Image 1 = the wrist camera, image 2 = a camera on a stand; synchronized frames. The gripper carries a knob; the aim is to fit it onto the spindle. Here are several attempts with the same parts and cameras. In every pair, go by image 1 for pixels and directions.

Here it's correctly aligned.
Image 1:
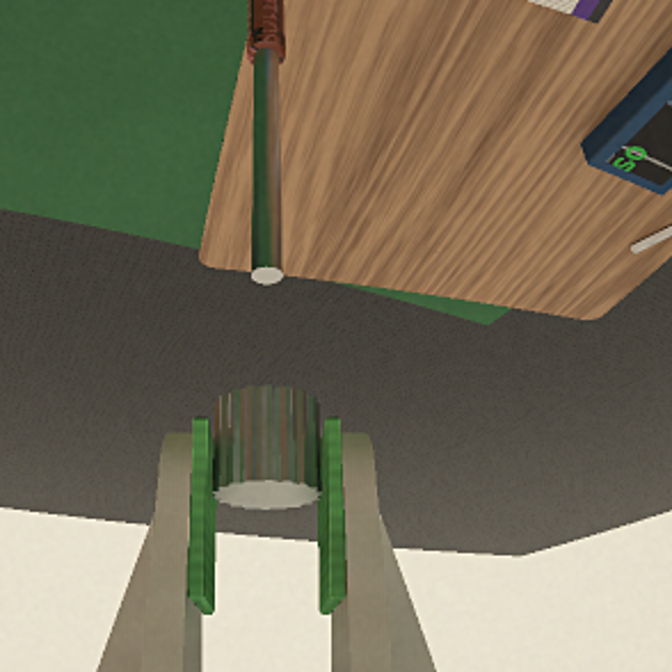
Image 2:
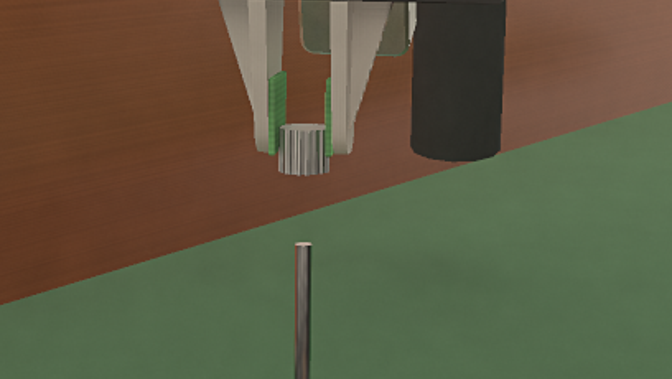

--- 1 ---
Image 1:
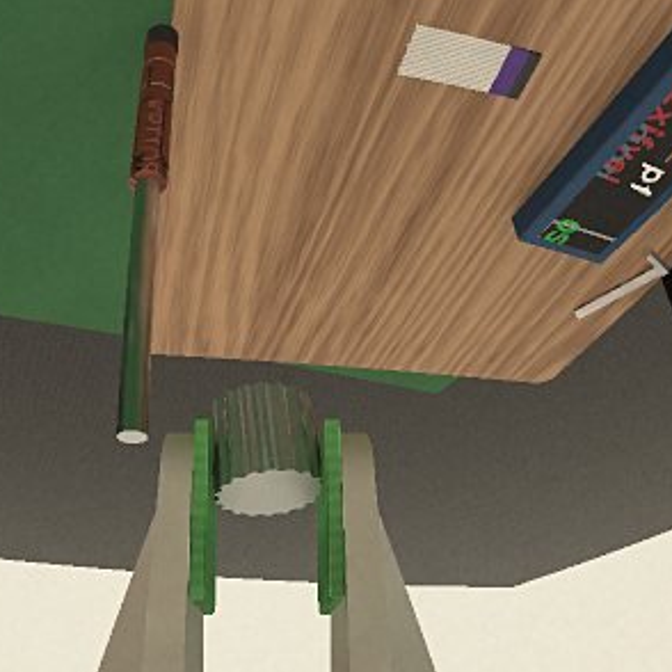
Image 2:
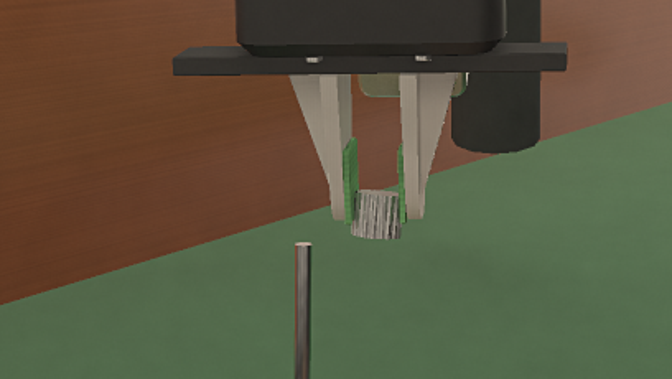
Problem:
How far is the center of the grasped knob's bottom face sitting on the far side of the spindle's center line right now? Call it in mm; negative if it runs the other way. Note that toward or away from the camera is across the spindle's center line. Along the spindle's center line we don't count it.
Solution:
-12.5

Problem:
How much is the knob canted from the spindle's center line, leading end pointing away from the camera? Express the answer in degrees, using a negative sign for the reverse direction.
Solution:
6

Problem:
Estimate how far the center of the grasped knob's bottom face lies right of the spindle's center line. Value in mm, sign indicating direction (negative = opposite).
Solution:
20.4

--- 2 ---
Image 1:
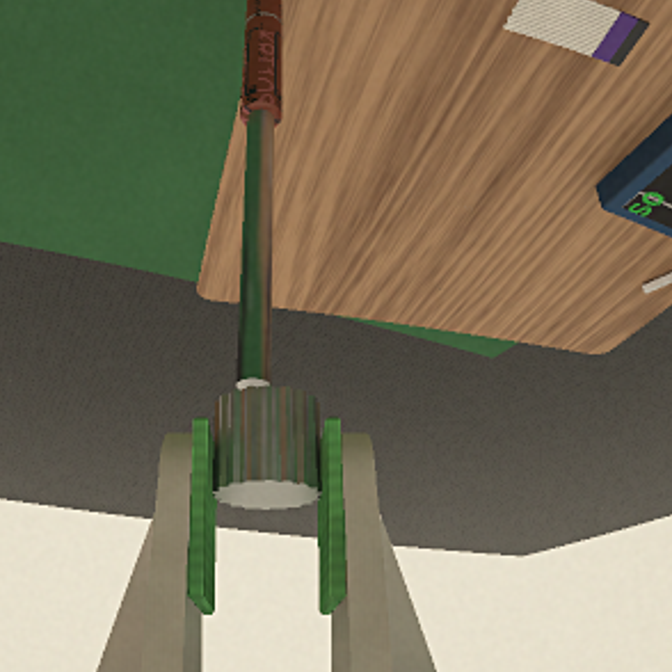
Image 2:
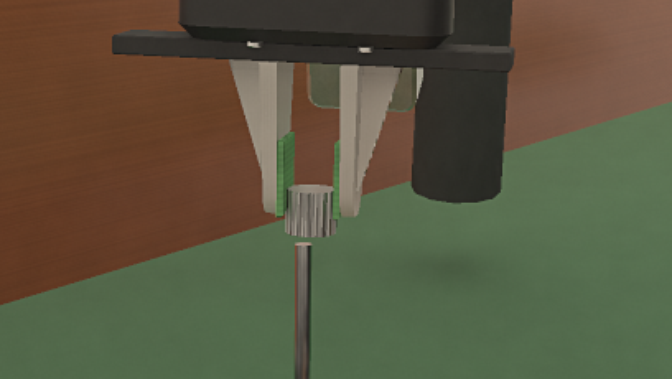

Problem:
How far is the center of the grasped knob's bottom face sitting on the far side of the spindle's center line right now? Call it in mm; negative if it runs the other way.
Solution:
-0.8

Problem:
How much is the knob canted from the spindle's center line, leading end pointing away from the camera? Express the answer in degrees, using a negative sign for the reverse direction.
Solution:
1

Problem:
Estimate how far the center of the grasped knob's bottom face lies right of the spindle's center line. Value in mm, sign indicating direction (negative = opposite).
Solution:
2.2
